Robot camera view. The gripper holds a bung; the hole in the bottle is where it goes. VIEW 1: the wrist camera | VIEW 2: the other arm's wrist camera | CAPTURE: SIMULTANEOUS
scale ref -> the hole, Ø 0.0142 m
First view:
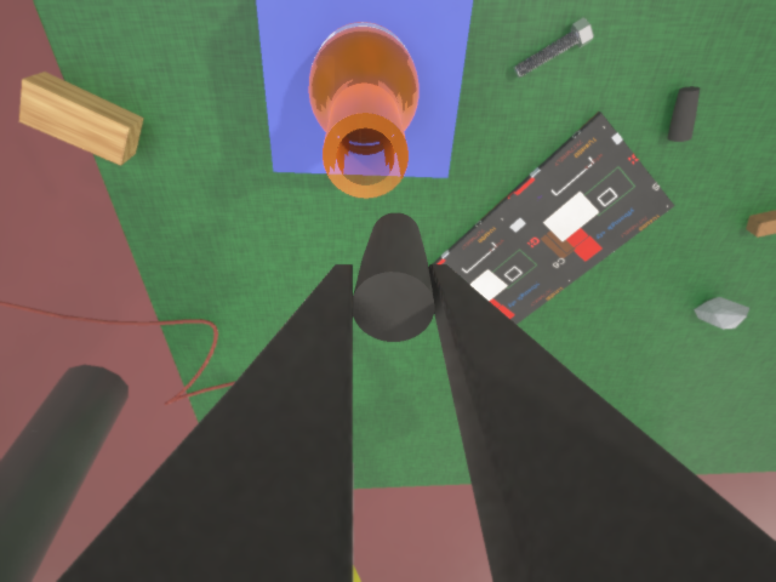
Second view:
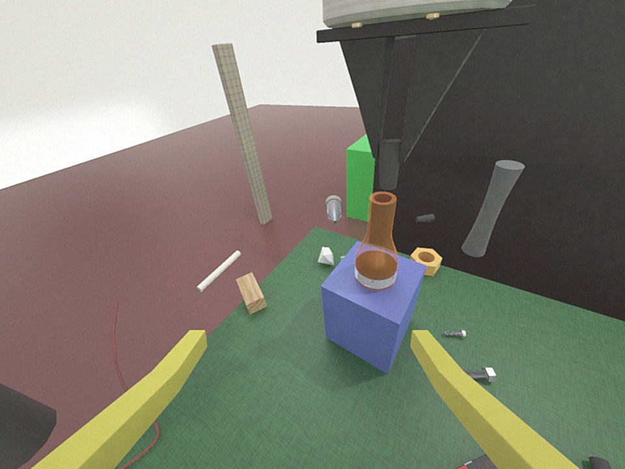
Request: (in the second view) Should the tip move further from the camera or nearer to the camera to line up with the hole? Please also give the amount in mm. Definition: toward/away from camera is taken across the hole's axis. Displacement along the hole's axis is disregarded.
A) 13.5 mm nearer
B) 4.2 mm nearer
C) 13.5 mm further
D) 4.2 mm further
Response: C

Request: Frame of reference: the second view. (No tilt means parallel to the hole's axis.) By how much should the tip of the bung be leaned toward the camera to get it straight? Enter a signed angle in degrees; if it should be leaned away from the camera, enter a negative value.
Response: -7°

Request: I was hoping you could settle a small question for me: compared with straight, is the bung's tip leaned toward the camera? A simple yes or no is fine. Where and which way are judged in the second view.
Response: Yes

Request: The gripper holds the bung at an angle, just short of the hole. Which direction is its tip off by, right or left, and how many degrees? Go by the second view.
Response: Right, 3 degrees

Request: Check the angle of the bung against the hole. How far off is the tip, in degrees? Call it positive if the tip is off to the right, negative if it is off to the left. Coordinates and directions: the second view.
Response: +3°

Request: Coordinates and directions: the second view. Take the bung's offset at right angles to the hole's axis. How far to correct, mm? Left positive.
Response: 2.8 mm

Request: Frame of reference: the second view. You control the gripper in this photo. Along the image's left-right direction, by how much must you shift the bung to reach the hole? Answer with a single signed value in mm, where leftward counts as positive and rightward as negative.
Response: +2.8 mm

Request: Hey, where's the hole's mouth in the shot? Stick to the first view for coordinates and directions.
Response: [365, 157]

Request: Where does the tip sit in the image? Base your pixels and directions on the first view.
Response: [395, 235]

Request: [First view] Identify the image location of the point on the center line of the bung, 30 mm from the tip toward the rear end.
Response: [393, 305]

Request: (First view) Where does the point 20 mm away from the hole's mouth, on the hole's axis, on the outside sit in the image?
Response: [366, 191]

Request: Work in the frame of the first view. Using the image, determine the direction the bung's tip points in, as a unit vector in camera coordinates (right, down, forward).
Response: [0.03, -0.51, 0.86]

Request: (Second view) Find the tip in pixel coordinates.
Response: [387, 187]

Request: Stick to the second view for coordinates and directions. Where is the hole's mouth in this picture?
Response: [382, 198]

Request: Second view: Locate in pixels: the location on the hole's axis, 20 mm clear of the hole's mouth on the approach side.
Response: [385, 174]

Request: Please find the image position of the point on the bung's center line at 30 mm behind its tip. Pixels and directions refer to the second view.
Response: [390, 142]

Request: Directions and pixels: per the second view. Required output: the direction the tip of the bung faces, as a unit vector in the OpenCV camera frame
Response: [0.10, 0.86, 0.51]

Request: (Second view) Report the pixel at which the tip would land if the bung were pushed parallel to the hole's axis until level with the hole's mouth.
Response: [385, 207]

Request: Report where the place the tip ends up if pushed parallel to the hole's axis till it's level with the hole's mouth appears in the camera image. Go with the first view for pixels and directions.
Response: [391, 203]

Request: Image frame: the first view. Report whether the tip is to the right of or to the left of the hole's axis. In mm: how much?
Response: right, 5.5 mm

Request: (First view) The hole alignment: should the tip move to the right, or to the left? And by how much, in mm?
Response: left, 5.5 mm
